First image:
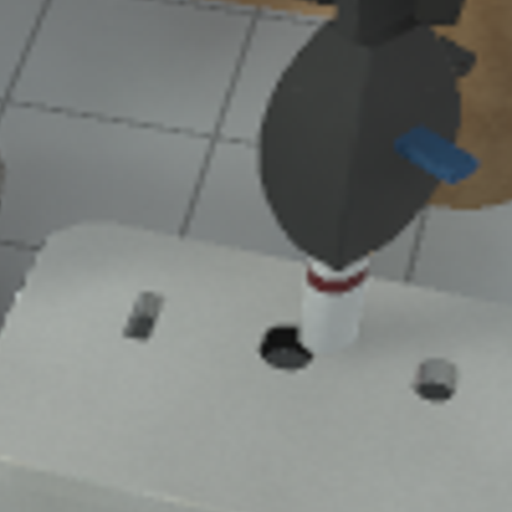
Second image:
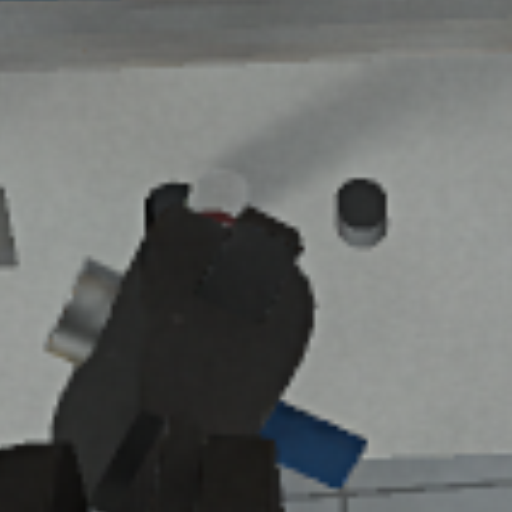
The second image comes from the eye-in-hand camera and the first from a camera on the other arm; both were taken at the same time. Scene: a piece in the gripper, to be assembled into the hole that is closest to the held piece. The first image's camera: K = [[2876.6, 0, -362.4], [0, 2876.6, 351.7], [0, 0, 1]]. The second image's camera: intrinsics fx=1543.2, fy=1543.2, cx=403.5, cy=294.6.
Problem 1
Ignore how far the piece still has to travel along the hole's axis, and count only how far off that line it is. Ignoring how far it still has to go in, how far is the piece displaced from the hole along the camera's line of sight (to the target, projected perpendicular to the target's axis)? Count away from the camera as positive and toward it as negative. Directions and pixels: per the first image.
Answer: +1.4 mm
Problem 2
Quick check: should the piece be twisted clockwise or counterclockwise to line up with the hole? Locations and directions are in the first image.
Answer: counterclockwise
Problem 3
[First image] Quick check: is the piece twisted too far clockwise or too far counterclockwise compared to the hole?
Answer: clockwise
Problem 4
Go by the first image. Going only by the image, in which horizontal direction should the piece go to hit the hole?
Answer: Leftward
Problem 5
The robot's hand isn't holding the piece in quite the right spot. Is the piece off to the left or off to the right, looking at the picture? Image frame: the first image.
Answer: It's off to the right.
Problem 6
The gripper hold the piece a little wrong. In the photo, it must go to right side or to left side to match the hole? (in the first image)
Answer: Left side
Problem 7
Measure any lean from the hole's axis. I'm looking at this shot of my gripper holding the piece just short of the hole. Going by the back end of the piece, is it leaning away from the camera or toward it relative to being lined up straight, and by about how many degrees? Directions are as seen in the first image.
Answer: Away from the camera, 2.3°
